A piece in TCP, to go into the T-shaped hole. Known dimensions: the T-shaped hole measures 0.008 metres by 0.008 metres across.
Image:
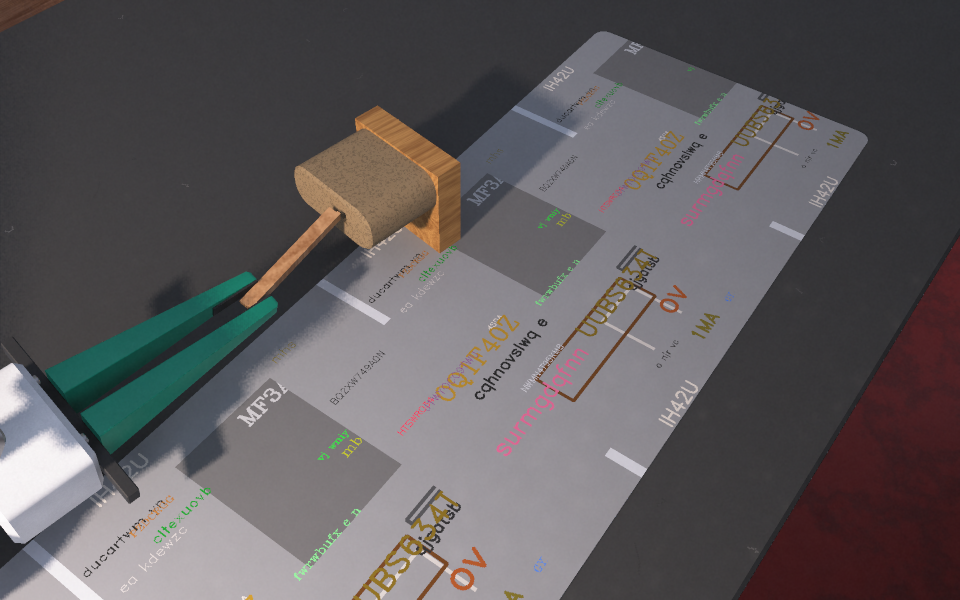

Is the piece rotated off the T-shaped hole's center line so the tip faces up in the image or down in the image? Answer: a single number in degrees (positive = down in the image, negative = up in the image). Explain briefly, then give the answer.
Tip at (334, 212)
50 mm back along its center line: (271, 279)
If it were straight, that would be at (257, 260)
The difference has a component of 23.3 px down in the image
At about 2.0 px/mm, that's 23.3 / 2.0 = 11.6 mm
Its back end leans asin(11.6 / 50) = 13° that way, so its tip points up in the image
Final answer: -13
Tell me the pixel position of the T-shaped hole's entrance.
(341, 215)
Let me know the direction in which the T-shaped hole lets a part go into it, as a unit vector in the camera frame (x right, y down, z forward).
[0.71, -0.53, 0.46]
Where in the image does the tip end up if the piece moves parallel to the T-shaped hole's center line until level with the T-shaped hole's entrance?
(338, 210)
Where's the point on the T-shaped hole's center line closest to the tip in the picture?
(337, 217)
